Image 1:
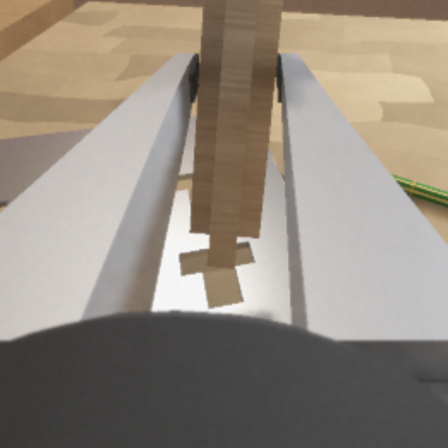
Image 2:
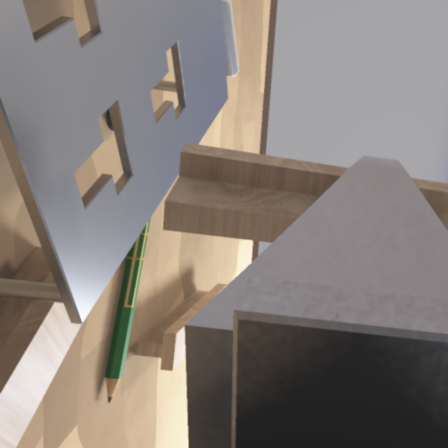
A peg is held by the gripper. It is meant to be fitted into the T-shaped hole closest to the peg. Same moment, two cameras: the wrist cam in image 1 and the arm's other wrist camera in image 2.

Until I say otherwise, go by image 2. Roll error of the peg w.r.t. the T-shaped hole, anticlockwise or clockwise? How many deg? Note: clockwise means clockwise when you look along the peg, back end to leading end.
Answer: Clockwise, 14 deg
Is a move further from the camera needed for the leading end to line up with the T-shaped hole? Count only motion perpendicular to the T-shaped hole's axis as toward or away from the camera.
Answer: Yes
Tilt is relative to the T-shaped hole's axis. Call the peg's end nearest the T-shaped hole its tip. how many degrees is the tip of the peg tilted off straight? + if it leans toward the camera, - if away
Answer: +10°
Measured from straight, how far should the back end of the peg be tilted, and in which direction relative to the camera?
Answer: 10°, toward the camera
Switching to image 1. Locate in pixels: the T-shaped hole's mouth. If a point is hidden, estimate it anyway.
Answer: (219, 274)
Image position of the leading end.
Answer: (223, 243)
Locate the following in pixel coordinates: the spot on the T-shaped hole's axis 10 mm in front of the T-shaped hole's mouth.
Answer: (218, 253)
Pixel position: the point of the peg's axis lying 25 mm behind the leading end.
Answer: (229, 174)
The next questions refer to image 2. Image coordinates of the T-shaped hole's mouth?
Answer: (104, 163)
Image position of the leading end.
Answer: (174, 196)
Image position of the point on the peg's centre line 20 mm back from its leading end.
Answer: (248, 205)
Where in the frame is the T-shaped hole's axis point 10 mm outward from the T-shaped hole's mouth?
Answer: (139, 168)
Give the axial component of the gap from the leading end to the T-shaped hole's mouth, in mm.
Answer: 23.8 mm
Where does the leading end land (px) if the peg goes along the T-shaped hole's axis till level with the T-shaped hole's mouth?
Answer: (86, 185)
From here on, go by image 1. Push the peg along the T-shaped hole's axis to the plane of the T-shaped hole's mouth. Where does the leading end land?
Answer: (225, 297)
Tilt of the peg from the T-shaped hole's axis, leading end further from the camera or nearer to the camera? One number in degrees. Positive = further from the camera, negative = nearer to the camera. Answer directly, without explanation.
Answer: -9
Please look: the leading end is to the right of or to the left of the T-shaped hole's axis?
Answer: Right
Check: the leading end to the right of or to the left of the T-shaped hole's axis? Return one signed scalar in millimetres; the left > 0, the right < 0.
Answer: -1.7
